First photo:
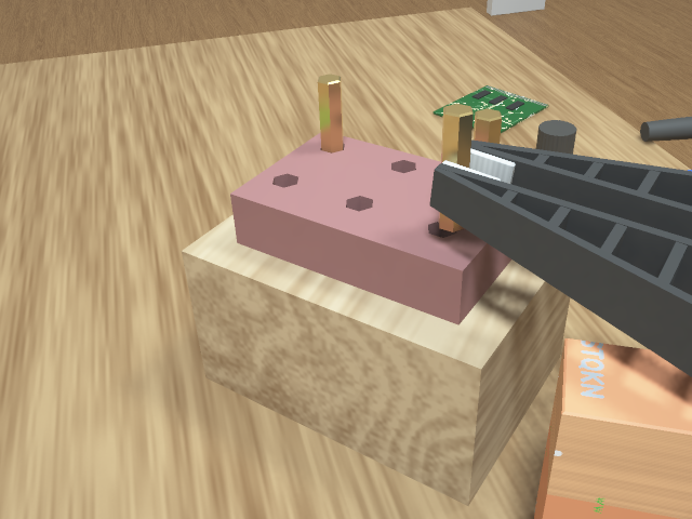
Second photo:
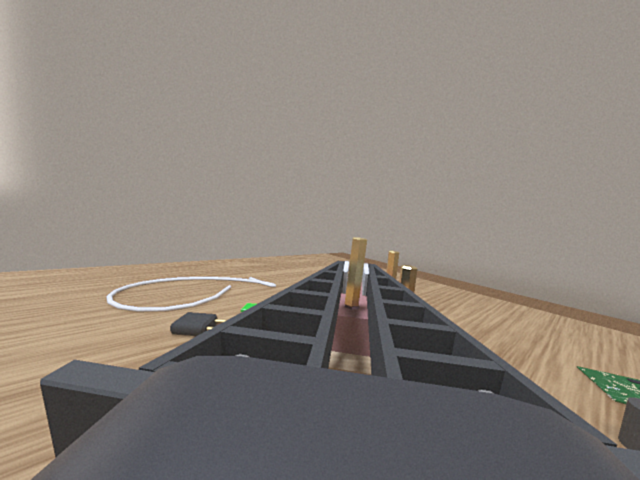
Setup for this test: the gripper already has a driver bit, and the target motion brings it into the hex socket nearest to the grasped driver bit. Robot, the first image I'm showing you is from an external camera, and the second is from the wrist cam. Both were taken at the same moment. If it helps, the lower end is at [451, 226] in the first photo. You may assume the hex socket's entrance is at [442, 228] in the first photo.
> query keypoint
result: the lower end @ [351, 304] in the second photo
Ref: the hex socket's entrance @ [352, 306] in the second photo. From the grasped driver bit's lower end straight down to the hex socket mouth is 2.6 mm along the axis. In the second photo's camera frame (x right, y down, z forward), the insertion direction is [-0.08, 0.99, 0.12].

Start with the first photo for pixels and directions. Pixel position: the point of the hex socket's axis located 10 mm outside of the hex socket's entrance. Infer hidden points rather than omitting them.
[443, 202]

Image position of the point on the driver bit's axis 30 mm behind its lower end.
[456, 139]

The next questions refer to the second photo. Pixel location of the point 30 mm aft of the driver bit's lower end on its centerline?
[357, 254]

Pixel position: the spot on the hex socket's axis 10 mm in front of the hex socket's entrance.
[353, 290]

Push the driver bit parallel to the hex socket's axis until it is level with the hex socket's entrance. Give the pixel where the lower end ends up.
[351, 308]

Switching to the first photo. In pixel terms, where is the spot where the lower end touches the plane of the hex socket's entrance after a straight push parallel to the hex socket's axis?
[451, 232]

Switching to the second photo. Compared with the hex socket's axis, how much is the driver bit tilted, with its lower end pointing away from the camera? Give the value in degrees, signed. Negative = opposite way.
-1

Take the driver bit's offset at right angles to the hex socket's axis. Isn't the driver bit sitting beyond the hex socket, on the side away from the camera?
No

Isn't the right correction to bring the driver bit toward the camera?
No
